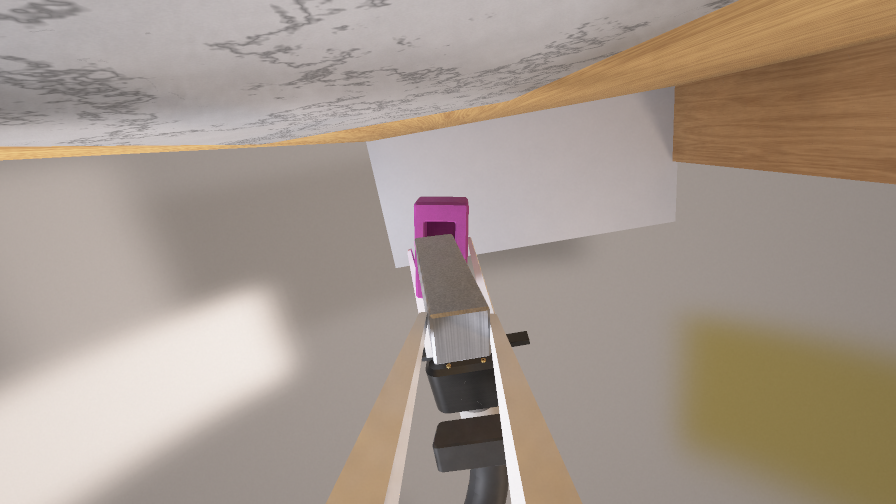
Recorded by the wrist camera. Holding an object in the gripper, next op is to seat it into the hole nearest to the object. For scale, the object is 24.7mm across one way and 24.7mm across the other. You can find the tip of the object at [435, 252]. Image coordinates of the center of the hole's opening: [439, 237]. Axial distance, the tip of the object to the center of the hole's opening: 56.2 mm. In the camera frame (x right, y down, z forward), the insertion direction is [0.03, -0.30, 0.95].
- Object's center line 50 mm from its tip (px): [446, 288]
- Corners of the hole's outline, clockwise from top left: [423, 221], [455, 222], [454, 252], [424, 251]
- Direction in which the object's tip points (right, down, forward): [-0.16, -0.36, 0.92]
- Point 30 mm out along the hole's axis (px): [437, 247]
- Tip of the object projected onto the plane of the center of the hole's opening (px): [439, 231]
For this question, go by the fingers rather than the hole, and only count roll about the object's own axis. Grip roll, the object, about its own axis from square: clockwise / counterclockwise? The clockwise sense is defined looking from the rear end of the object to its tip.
Counterclockwise
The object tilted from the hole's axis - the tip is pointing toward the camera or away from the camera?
Toward
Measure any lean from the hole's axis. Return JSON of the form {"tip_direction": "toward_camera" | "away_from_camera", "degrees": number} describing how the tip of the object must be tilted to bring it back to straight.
{"tip_direction": "away_from_camera", "degrees": 2}
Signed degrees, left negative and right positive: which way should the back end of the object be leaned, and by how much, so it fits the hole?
-11°
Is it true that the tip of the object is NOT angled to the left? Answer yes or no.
no
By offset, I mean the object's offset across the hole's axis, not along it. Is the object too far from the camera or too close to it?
Too close to the camera, by 4 mm.
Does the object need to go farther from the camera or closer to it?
Farther from the camera, by 4 mm.
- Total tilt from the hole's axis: 12°
